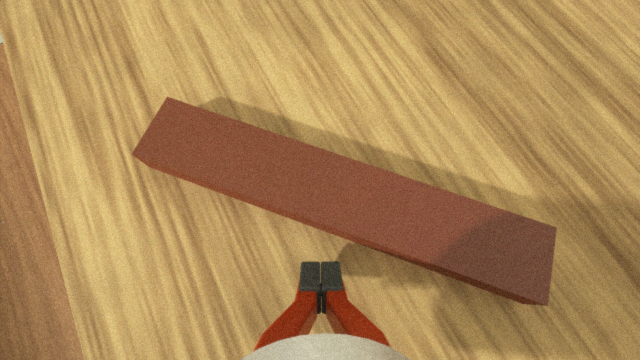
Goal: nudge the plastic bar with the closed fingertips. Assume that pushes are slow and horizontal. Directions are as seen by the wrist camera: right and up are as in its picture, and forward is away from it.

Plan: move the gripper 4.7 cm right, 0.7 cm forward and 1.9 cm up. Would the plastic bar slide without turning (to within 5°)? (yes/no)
no
